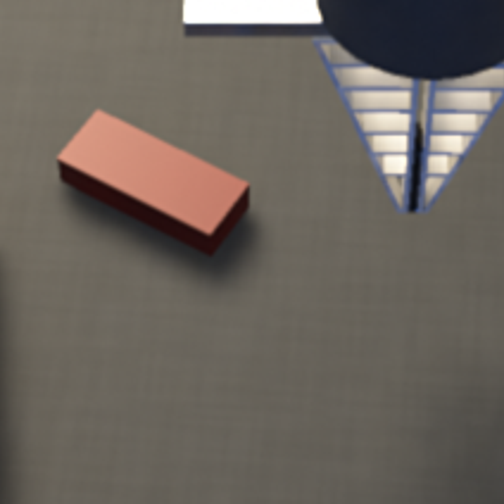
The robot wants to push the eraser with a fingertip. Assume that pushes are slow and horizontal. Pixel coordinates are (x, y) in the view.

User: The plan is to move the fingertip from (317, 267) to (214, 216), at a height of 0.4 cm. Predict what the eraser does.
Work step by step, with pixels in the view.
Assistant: In the view, it goes mostly left.
The center of mass is at (153, 182). Projected to the push's height, it's at (154, 186).
The push's line passes through the center of mass.
Pushing left, through the center of mass, slides it with almost no turn.
Answer: It slides along with almost no turn.
